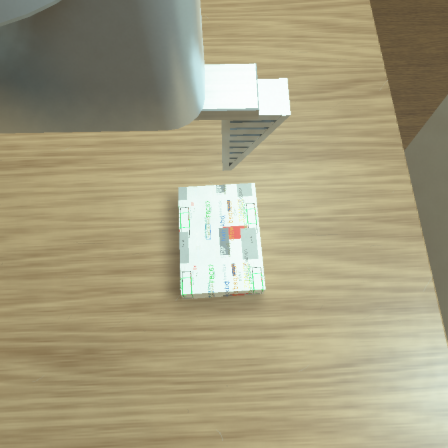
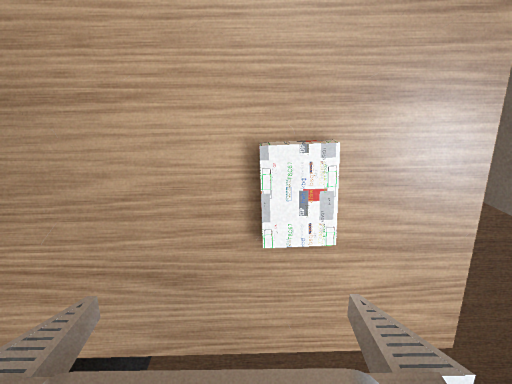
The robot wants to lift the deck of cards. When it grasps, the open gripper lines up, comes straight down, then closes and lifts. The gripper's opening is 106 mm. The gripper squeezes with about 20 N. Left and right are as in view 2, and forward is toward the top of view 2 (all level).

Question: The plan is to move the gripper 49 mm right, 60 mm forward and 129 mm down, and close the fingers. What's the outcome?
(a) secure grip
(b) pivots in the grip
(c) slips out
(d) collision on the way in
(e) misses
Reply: e

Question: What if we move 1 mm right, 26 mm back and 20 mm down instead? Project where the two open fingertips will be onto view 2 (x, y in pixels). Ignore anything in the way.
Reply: (125, 325) and (335, 323)

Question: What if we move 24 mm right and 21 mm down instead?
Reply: (168, 278) and (384, 277)

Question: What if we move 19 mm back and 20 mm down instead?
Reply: (121, 314) and (333, 313)

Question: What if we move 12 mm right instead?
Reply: (128, 306) and (376, 304)

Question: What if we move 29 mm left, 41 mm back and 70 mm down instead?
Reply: (110, 293) and (270, 292)
